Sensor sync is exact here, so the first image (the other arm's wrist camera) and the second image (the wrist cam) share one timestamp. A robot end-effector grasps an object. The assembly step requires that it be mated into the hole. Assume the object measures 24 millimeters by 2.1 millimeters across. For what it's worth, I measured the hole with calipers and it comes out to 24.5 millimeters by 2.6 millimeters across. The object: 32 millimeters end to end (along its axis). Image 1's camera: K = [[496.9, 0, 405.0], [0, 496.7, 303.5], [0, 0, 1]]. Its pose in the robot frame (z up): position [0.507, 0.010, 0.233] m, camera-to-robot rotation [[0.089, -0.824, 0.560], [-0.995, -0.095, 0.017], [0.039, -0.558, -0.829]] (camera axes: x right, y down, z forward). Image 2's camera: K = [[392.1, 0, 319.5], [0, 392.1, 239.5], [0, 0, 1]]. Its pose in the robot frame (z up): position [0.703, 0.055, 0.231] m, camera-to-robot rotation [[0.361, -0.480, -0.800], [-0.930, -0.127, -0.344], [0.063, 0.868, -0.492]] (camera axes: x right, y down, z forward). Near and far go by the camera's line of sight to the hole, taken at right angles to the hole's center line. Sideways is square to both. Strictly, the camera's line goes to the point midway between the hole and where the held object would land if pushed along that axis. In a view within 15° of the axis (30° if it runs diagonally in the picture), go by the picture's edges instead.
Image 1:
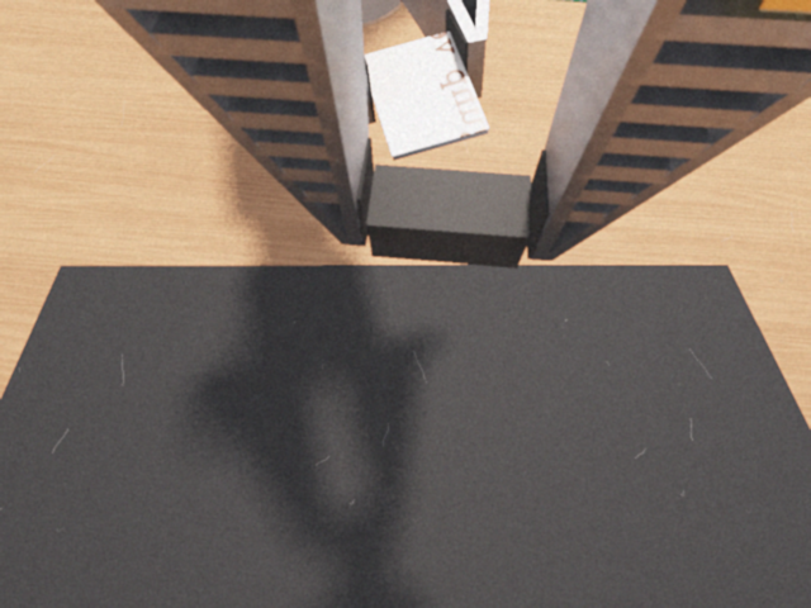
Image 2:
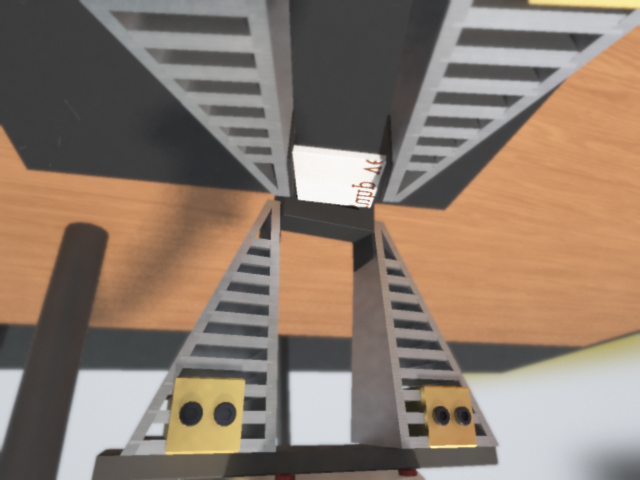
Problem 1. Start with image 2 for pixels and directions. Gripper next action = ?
Swing the object's back end 14.7° toward the bottom of the picture and 15.5° away from the viewer, pivoting on its leading end. Twist it 3.8° anticlockwise, as seen from its back end. Move the object 1 mm toward the top of the picture and 4 mm away from the viewer. Then slide it straight in.
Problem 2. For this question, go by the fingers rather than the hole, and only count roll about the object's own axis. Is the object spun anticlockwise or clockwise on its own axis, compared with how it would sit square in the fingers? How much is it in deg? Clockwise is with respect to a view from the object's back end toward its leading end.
3.8° clockwise
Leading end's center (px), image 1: (441, 145)
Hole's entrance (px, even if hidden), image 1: (444, 190)
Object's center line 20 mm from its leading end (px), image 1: (417, 81)
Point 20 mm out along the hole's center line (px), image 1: (449, 124)
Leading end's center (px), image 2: (334, 200)
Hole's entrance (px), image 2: (328, 200)
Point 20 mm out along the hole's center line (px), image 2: (352, 177)
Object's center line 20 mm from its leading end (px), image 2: (337, 174)
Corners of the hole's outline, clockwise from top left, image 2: (296, 190), (358, 203), (358, 210), (295, 197)
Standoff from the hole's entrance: 10 mm
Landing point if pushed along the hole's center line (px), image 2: (323, 210)
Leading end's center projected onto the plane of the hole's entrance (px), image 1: (438, 179)
